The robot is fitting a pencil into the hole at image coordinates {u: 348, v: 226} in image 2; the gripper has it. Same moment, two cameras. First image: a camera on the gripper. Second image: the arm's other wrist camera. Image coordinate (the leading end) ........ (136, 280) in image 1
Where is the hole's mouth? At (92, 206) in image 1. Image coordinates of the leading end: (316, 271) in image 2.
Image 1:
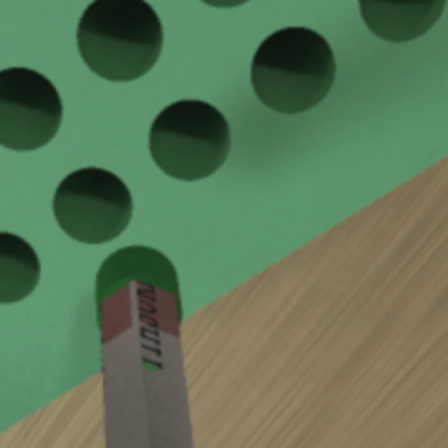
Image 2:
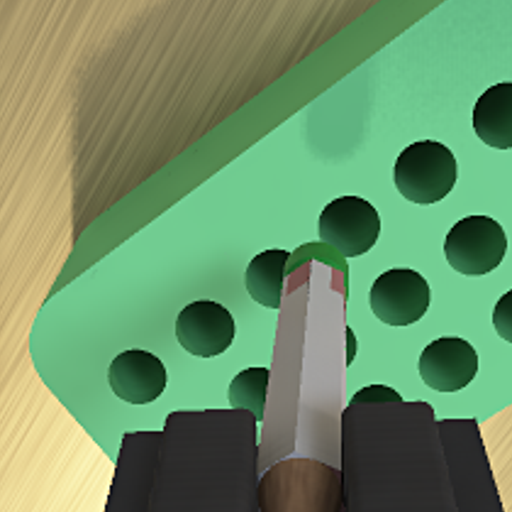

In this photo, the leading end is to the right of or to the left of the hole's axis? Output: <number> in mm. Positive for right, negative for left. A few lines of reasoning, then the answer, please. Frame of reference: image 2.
Leading end at (316, 271), hole at (348, 226)
Gap along the axis ≈ 22.3 mm
Pushed straight in, it lands at (314, 231)
Its miss has a component of 35.2 px left
Scale that way ≈ 5.96 px/mm
Offset = 35.2 / 5.96 = 5.9 mm
=> -5.9
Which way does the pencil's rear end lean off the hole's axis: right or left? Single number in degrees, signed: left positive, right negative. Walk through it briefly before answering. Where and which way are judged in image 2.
Leading end at (316, 271)
50 mm back along its center line: (306, 402)
If it were straight, that would be at (324, 401)
The difference has a component of 17.9 px left
At about 8.61 px/mm, that's 17.9 / 8.61 = 2.1 mm
Its rear end leans asin(2.1 / 50) = 2° that way, so its leading end points right
=> 2
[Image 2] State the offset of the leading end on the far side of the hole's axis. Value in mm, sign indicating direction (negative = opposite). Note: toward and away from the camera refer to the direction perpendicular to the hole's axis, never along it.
0.0
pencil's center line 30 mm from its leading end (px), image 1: (147, 414)
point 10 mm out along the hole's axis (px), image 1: (90, 239)
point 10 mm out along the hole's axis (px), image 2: (351, 243)
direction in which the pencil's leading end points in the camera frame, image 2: [0.07, -0.44, 0.90]
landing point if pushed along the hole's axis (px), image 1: (137, 202)
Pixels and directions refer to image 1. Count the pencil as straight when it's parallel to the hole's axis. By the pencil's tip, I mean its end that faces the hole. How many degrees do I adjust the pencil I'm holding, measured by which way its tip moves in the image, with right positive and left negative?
2°
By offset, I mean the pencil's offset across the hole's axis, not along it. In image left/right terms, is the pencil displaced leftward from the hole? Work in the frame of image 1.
No
